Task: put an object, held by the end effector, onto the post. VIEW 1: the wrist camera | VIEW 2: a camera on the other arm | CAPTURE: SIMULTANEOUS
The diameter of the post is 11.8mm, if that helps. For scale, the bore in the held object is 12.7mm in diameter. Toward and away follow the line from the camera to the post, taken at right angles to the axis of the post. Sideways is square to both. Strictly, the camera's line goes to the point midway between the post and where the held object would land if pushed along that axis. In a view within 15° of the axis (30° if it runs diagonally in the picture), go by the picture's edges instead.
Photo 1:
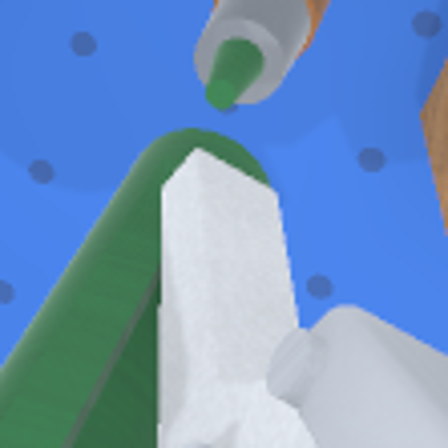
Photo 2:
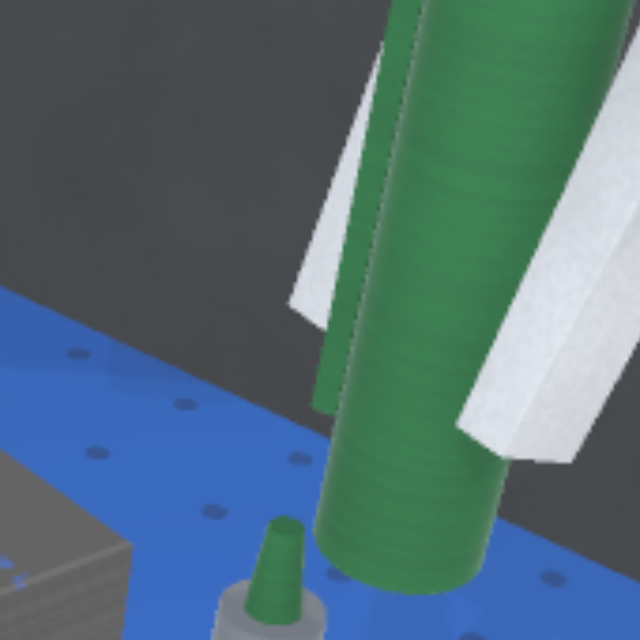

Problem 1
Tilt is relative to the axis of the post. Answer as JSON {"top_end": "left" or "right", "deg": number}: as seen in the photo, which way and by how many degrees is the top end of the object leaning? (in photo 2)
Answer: {"top_end": "right", "deg": 2}
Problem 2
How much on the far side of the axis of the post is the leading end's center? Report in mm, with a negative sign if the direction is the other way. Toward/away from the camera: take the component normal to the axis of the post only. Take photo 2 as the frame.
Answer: -3
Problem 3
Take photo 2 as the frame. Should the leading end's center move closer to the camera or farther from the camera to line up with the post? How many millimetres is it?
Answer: 3 mm farther
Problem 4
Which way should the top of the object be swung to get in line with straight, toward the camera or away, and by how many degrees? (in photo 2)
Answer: Away from the camera, 2°
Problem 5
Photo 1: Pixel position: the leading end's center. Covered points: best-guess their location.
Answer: (201, 194)
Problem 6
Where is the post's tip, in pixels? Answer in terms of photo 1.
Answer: (220, 94)
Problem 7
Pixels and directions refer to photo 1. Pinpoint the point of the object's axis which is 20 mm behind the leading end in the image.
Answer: (148, 294)
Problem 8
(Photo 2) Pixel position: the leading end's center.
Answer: (397, 545)
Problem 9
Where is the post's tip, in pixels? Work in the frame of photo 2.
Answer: (286, 526)
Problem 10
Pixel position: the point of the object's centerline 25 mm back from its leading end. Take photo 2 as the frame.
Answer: (453, 309)
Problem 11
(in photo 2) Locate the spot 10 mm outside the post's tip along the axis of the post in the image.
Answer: (301, 435)
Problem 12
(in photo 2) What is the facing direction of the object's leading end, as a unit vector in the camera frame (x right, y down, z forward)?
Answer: [-0.11, 0.80, 0.60]
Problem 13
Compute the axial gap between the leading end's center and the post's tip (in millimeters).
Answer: 2
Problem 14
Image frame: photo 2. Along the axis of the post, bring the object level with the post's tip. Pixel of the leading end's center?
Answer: (393, 565)
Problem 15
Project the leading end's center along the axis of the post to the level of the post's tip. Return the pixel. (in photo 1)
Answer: (206, 185)
